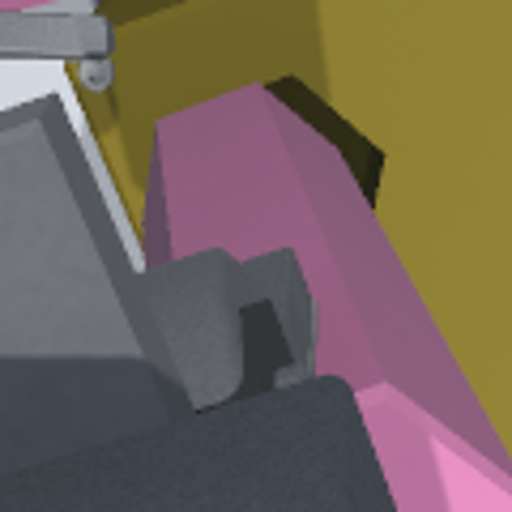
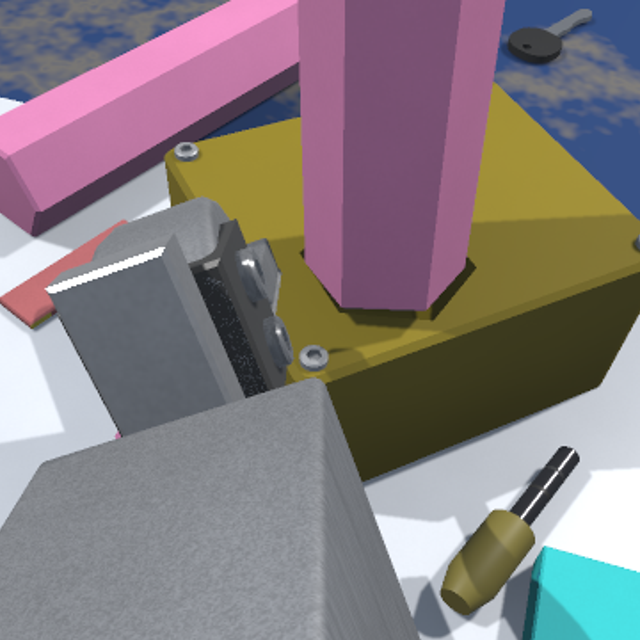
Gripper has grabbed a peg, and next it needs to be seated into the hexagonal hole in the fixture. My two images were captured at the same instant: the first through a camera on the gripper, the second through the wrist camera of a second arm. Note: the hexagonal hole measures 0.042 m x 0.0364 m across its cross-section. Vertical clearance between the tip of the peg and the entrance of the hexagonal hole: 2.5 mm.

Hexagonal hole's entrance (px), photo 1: (271, 192)
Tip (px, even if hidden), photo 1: (239, 185)
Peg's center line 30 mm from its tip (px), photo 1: (253, 235)
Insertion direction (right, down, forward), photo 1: [0.00, -0.47, 0.88]
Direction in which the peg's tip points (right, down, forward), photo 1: [-0.14, -0.43, 0.89]
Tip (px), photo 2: (384, 269)
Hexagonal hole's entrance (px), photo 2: (388, 260)
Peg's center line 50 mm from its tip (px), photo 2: (398, 42)
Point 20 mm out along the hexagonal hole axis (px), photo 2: (398, 190)
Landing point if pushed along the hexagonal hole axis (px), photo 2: (383, 277)
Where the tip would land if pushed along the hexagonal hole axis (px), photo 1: (239, 180)

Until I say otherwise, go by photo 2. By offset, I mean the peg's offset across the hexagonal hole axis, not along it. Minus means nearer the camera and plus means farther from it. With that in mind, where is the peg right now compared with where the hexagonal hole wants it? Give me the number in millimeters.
-5.9 mm

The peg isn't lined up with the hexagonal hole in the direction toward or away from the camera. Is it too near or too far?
Too near

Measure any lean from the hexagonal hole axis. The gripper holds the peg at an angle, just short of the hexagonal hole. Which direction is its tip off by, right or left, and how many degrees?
Right, 4 degrees

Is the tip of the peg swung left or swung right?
It's swung right.

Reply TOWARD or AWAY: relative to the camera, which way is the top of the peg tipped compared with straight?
AWAY

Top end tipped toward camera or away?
away

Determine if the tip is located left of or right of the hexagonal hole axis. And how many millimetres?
Left, 0.5 mm

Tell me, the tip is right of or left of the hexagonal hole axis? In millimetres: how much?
Left, 0.5 mm

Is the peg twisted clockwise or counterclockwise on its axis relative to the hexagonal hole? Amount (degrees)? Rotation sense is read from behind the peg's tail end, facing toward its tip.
0°
